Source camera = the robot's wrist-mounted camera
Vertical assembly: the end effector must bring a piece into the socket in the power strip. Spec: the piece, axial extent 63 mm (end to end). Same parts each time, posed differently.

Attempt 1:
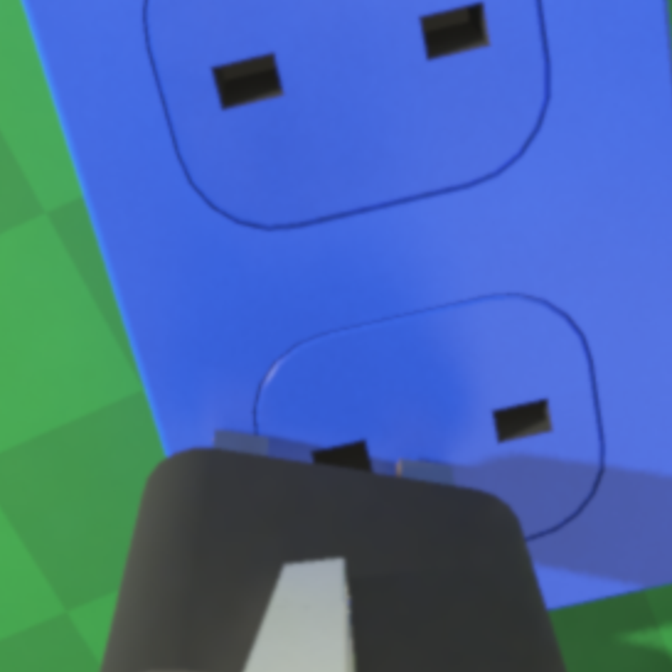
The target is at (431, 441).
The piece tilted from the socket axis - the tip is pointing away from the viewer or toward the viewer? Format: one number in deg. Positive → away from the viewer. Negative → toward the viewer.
2

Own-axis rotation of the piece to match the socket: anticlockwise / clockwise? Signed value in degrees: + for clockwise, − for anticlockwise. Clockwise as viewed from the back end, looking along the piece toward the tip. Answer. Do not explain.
-23

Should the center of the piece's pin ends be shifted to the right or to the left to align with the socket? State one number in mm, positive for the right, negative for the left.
12.2

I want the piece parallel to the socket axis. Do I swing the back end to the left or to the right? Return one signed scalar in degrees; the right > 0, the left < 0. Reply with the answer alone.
1
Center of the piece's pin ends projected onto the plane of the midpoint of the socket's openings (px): (330, 459)
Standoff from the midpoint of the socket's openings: 0.6 mm

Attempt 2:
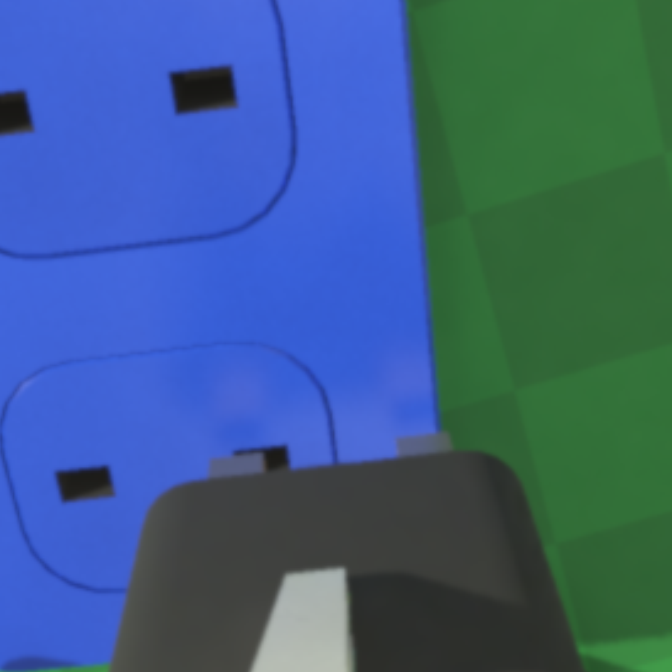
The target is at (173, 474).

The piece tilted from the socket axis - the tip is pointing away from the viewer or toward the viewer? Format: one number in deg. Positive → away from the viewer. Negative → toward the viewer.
4

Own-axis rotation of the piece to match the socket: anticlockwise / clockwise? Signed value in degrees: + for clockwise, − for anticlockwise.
0

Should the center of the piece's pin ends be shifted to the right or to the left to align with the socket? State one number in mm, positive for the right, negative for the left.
-18.8

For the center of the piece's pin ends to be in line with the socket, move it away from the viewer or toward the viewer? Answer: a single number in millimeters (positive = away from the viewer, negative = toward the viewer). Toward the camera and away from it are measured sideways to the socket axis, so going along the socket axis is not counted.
5.6

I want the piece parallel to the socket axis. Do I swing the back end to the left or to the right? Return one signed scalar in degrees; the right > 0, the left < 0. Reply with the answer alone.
1
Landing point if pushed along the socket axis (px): (329, 440)
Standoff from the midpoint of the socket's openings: 4.9 mm

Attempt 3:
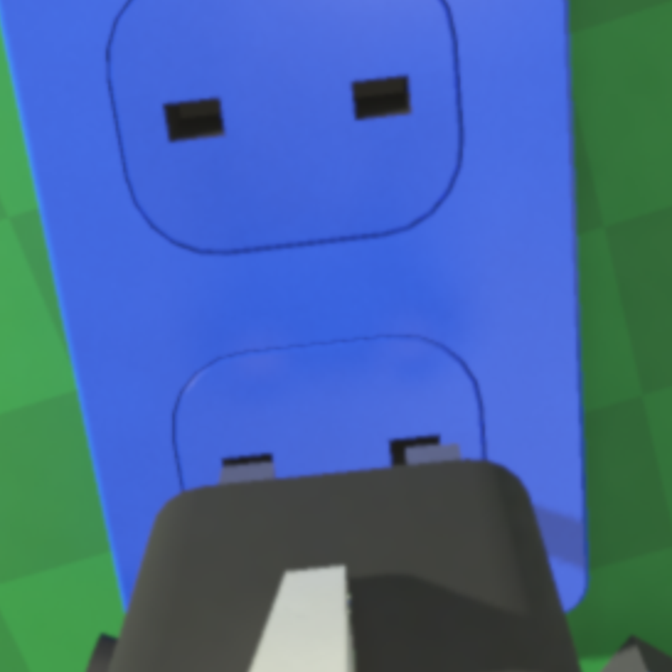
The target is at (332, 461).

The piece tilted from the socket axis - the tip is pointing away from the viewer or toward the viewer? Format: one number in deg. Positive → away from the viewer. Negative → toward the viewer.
1

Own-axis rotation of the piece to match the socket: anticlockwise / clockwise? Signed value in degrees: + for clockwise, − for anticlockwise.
0

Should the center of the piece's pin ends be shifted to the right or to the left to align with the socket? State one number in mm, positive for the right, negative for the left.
-1.2

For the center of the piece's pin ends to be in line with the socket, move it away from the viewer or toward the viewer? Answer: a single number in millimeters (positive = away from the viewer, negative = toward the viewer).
5.7

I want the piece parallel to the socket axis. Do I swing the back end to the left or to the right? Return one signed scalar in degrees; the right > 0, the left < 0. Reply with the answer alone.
1
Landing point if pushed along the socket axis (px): (339, 421)
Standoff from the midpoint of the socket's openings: 15.8 mm

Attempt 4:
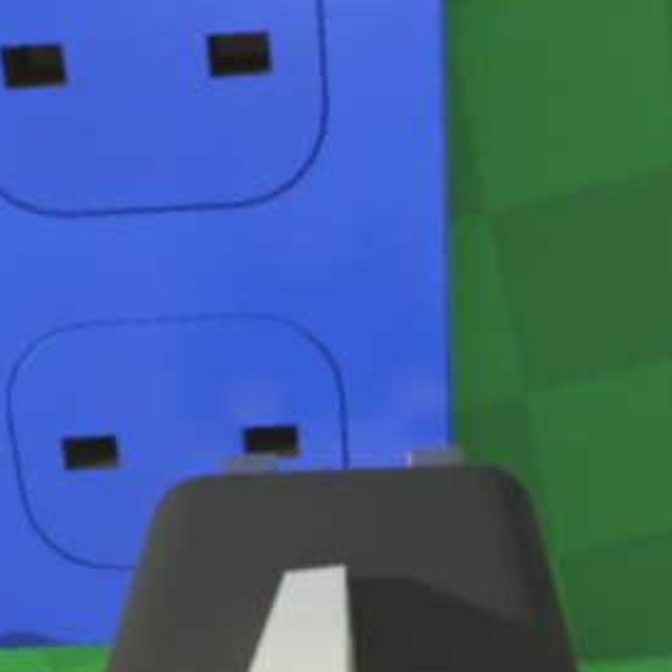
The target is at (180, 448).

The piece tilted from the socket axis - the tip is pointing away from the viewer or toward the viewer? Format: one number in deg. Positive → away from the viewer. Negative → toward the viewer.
1

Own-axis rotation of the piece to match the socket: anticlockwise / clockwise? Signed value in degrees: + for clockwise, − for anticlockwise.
0

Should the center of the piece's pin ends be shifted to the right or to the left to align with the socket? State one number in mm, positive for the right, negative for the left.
-19.6

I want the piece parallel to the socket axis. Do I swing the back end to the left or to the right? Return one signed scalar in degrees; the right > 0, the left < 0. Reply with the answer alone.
2
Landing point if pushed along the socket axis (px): (342, 448)
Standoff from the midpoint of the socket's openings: 4.9 mm

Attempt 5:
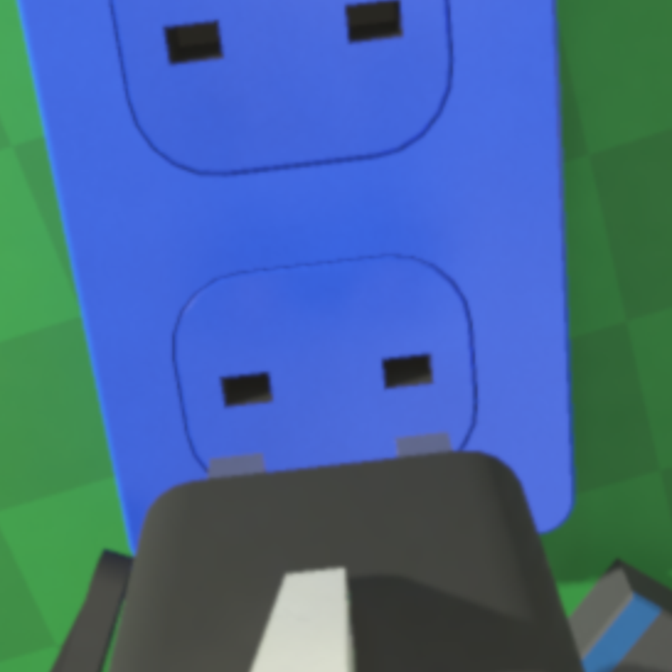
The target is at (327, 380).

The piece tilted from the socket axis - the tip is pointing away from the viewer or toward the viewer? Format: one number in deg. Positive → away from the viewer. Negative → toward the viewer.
0

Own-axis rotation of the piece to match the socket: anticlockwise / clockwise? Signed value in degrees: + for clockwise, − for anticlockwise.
0

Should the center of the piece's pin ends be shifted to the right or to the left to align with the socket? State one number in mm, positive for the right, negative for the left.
0.0

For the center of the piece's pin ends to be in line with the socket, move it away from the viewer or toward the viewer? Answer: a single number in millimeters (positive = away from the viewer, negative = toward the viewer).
0.0

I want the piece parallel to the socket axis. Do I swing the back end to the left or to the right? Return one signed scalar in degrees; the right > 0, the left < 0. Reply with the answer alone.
0
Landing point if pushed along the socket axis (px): (327, 380)
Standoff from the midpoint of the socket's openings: 26.8 mm

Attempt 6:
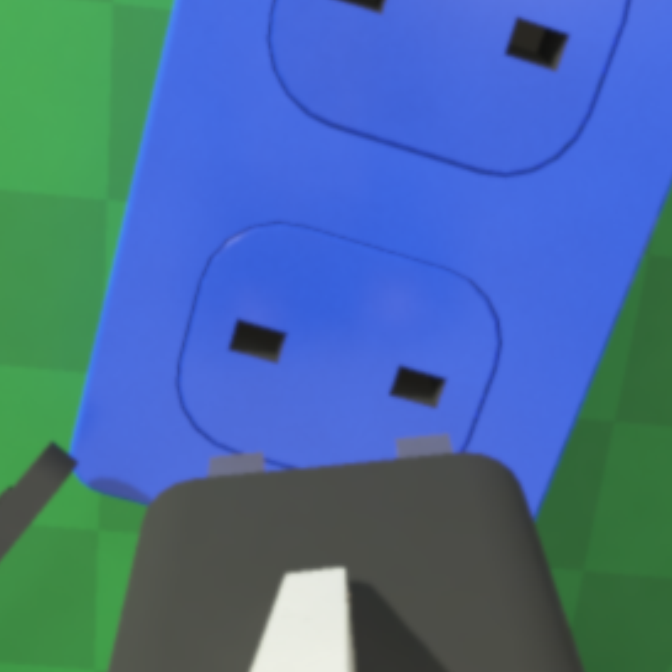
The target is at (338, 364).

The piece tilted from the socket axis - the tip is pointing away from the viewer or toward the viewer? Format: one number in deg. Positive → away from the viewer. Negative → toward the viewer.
0

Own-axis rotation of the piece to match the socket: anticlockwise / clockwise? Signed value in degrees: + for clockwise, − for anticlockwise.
22

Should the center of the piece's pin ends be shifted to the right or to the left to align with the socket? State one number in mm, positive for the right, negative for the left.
1.5

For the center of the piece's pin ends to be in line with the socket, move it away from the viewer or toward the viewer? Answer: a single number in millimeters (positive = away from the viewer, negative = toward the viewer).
-4.0

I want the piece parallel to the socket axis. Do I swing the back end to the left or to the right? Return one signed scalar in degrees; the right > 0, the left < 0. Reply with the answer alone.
0
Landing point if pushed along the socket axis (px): (328, 393)
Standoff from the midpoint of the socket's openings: 21.8 mm
